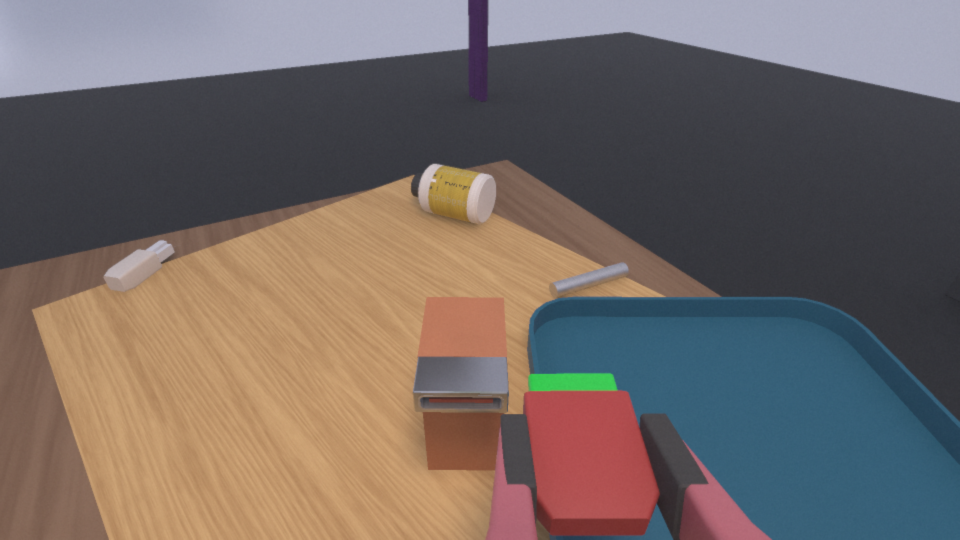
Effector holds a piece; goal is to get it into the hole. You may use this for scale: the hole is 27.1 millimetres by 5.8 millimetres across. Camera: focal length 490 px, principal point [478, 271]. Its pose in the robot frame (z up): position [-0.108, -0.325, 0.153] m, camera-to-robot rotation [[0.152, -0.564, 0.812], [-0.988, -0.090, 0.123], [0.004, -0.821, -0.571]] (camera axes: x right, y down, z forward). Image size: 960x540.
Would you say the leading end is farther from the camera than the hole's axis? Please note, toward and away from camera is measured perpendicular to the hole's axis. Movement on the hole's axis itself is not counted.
No

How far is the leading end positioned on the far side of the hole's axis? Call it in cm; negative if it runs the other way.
-1.0

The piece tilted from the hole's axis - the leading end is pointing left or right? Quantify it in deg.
0.1 degrees right

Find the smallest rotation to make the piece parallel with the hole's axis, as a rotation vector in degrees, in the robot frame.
[0, 0, 0]

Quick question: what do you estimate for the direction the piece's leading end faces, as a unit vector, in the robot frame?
[0.99, 0.14, 0.00]

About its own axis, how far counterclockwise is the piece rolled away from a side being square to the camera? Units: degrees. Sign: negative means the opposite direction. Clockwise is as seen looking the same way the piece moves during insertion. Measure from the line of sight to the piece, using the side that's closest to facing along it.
-12.6

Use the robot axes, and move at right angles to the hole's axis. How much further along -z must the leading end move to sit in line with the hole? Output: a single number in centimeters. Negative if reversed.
1.3

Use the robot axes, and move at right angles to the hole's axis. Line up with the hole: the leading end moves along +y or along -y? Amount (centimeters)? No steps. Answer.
3.4 cm +y
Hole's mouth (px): [460, 402]
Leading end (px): [570, 379]
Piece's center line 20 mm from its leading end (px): [580, 432]
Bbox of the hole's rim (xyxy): [420, 396, 501, 408]
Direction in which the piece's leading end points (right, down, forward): [0.01, -0.57, 0.82]
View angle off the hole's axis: 49.9 degrees
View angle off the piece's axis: 48.0 degrees
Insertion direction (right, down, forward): [0.01, -0.57, 0.82]
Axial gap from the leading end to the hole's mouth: 0.1 cm
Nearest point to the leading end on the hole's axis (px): [460, 406]
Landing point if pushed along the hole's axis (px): [569, 375]
